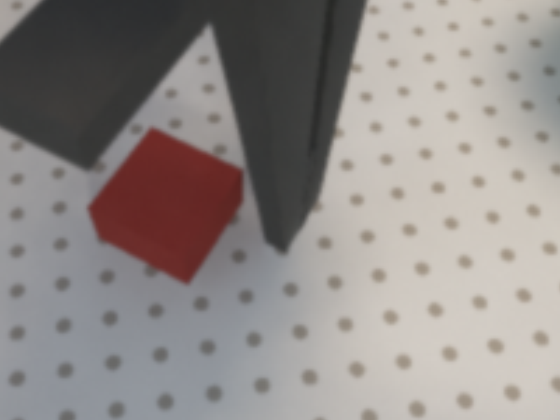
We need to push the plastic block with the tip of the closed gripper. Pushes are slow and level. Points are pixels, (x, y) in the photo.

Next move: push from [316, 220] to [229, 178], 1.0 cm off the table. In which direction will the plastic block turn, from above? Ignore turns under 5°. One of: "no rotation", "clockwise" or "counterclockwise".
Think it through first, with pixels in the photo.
In the photo, it goes mostly left.
The center of mass is at [169, 204]. Projected to the push's height, it's at [168, 199].
The push's line passes above the center of mass.
Pushing left, above the center of mass, turns it counterclockwise.
Answer: counterclockwise
